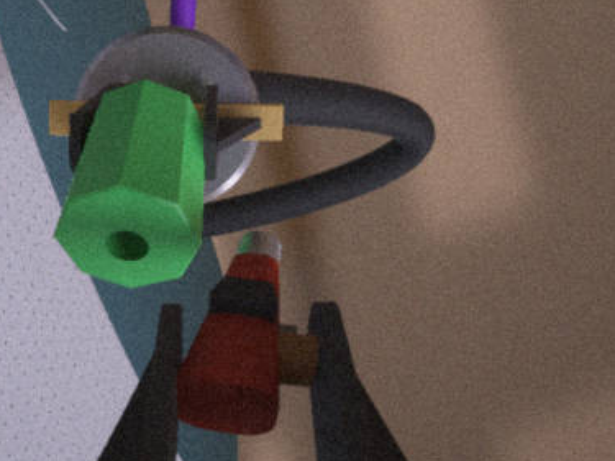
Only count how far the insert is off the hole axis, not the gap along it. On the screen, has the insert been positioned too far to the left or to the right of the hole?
It has been positioned too far to the right.
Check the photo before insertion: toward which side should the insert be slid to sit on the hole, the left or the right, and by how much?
The left, 31.1 mm
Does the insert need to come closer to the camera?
No.
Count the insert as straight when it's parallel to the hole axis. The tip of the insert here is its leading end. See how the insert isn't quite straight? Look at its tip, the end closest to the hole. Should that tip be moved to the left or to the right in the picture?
Left
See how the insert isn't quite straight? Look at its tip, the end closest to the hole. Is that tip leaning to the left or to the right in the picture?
Right
